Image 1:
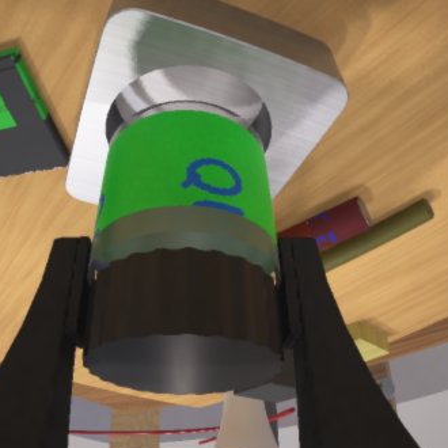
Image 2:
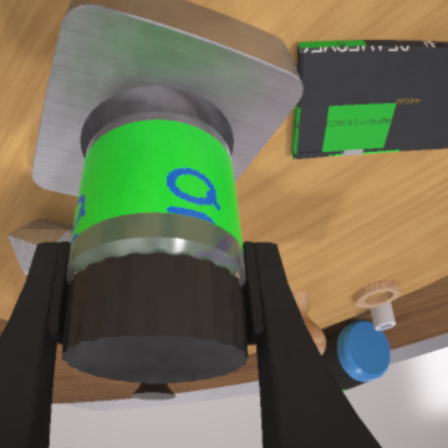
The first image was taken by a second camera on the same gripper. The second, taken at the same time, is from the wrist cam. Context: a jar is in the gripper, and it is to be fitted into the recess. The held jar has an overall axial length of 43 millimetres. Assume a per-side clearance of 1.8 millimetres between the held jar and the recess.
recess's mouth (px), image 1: (188, 135)
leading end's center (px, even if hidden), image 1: (186, 154)
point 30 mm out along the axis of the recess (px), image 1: (186, 261)
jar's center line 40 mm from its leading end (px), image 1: (183, 349)
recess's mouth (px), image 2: (156, 147)
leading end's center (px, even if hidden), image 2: (158, 160)
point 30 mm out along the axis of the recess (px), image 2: (154, 267)
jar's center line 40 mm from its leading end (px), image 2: (155, 344)
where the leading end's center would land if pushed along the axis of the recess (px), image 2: (158, 144)
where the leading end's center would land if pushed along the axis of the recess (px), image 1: (186, 139)
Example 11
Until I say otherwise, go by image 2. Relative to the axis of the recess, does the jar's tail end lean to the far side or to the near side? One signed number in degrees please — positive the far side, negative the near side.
0
